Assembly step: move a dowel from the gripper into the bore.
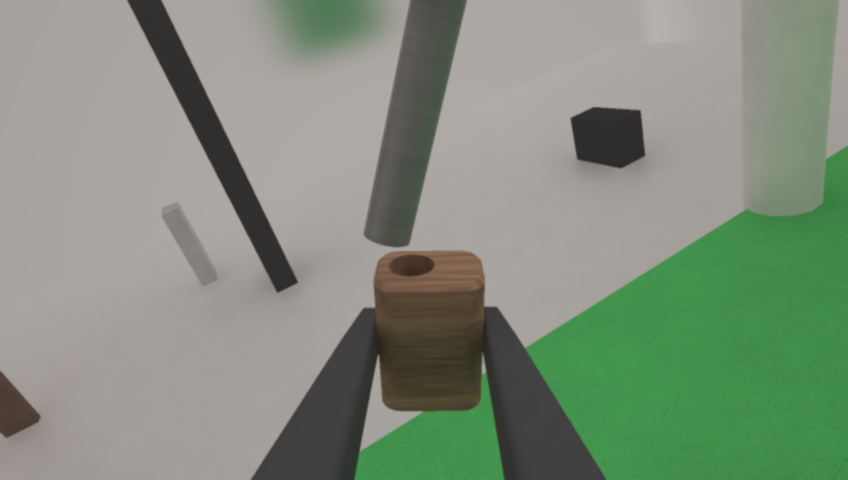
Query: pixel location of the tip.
(386, 237)

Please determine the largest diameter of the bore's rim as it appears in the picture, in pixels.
46

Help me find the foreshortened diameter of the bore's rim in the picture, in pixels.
22

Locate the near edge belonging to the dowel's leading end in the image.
(387, 246)

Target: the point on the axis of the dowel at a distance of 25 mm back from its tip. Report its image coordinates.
(407, 140)

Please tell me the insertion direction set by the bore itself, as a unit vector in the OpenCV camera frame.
[0.02, 0.91, 0.42]

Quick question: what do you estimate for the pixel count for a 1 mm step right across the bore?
3.7

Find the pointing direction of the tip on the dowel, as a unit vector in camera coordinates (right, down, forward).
[-0.23, 0.92, 0.33]

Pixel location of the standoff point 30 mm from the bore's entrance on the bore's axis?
(407, 155)

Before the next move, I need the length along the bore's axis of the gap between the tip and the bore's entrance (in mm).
9.6

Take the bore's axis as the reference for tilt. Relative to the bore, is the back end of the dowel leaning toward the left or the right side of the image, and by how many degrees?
Toward the right side, 14.6 degrees

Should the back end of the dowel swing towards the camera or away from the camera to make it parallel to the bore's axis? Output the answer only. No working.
towards

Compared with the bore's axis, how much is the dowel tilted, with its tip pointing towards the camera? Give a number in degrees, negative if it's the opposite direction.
4.1

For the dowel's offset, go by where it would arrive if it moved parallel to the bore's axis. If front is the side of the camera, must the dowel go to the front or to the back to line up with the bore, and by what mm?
To the back, 2.6 mm.

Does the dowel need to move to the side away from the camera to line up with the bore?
Yes
